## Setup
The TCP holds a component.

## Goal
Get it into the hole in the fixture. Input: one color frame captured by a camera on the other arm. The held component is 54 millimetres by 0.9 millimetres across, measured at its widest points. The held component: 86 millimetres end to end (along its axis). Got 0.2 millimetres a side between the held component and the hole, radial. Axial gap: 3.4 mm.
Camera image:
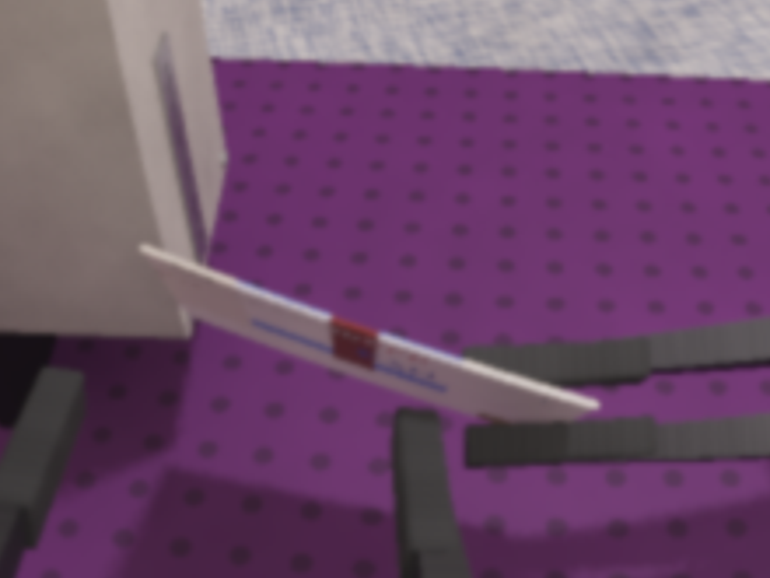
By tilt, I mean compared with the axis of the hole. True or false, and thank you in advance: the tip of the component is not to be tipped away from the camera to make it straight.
True
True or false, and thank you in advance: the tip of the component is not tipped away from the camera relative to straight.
False
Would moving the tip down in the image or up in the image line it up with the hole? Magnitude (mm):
Up, 28 mm
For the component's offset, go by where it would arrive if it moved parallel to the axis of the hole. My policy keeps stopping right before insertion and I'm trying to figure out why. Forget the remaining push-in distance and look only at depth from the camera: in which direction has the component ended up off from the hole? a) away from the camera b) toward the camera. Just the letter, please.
b
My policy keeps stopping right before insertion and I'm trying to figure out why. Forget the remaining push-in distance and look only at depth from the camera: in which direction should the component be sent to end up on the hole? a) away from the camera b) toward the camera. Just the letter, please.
a
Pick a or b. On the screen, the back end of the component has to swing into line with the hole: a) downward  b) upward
b
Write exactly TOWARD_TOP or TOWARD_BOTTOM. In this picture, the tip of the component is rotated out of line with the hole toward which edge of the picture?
TOWARD_TOP
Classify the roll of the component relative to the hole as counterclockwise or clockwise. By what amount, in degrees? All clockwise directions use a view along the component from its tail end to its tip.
Counterclockwise, 29 deg
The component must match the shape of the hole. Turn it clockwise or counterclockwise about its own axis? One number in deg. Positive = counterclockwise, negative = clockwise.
-29
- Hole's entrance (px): (184, 159)
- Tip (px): (166, 283)
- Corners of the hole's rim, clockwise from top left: (167, 66), (201, 237), (200, 241), (166, 69)
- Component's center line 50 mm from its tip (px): (395, 367)
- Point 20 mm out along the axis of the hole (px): (266, 158)
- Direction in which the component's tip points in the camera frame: [-0.95, -0.31, 0.09]
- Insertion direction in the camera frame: [-1.00, 0.02, 0.00]
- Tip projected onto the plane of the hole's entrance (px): (150, 283)
